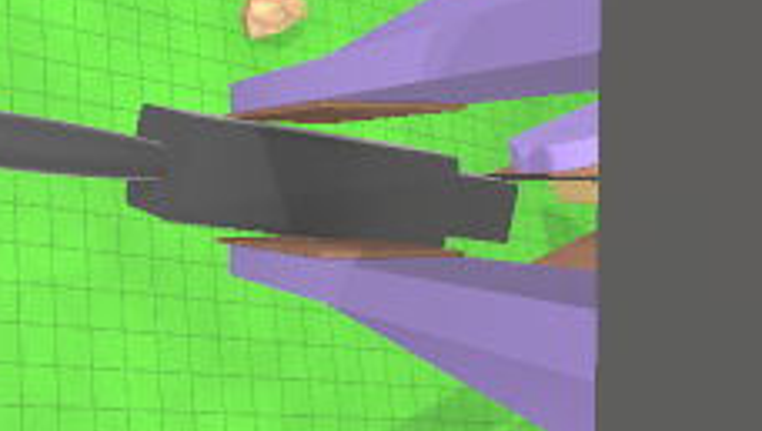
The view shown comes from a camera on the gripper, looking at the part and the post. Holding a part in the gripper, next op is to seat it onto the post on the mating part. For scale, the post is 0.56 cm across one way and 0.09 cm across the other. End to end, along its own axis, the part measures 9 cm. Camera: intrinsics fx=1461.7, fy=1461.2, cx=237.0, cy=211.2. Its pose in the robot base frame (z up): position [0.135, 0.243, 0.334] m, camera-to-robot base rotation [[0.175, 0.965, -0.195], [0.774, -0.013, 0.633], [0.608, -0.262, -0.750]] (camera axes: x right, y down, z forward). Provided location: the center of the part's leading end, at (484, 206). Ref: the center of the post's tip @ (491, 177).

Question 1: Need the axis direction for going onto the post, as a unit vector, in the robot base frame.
[0.00, 1.00, -0.01]
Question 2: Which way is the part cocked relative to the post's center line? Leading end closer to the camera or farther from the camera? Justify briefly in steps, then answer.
If it were straight, the part would be seen about 41° from end-on
It's seen about 50° from end-on
Its back end leans 50 - 41 = 9° farther from the camera, so its leading end points closer to the camera
Answer: closer
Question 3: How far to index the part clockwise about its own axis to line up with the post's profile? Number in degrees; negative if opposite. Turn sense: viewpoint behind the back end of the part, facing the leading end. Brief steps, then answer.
Across its leading end, its midline runs from (478, 235) to (490, 176)
Matched to the post, that would run from (481, 236) to (487, 176)
So it's rolled about 9° clockwise
Answer: -9
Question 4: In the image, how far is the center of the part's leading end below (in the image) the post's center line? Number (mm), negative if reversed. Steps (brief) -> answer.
Leading end at (484, 206), post at (491, 177)
Gap along the axis ≈ 1.5 mm
Pushed straight on, it lands at (491, 206)
Its miss has a component of 29.0 px down in the image
Scale that way ≈ 7.38 px/mm
Offset = 29.0 / 7.38 = 3.9 mm
Answer: 3.9
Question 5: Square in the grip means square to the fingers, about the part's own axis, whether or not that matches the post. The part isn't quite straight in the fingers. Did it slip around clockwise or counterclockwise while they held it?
It slipped around clockwise, 9 degrees.
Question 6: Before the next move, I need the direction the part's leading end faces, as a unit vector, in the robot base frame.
[0.15, 0.98, 0.11]
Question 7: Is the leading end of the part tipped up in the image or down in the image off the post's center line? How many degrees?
down, 6°
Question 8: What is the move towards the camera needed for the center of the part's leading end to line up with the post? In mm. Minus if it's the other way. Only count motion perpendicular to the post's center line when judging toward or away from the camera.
0.0
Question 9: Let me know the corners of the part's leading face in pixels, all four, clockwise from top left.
(460, 169), (521, 184), (509, 245), (449, 227)
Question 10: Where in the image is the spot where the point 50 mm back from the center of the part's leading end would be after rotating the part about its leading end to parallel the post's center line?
(192, 209)
